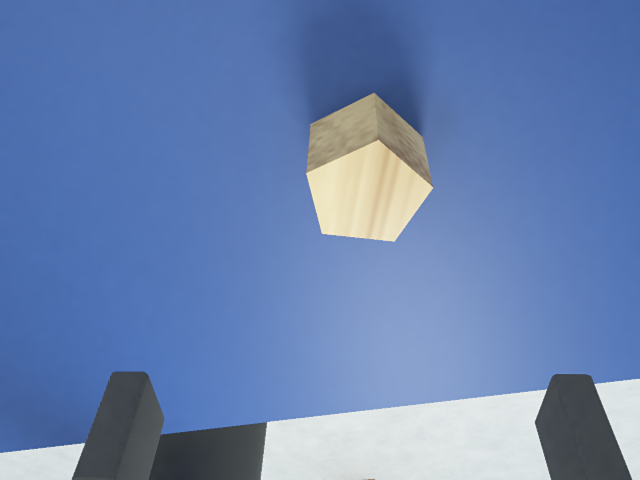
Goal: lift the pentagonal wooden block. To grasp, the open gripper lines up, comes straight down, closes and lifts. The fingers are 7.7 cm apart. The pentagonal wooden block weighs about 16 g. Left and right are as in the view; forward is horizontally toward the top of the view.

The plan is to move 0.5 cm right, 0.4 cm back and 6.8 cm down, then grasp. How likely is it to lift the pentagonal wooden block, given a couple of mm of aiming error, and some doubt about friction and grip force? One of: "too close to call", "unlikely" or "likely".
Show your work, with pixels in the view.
Open fingertips: (233, 211) and (493, 209)
Their height above the table: 3.4 cm
Way in: clear.
Between the pads: nothing. They close 0.5 cm short of it.
Answer: unlikely

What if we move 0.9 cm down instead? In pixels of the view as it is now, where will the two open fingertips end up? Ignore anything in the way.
(167, 360) and (530, 362)

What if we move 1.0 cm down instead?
(169, 355) and (528, 356)

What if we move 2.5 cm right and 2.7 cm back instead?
(285, 465) and (623, 470)
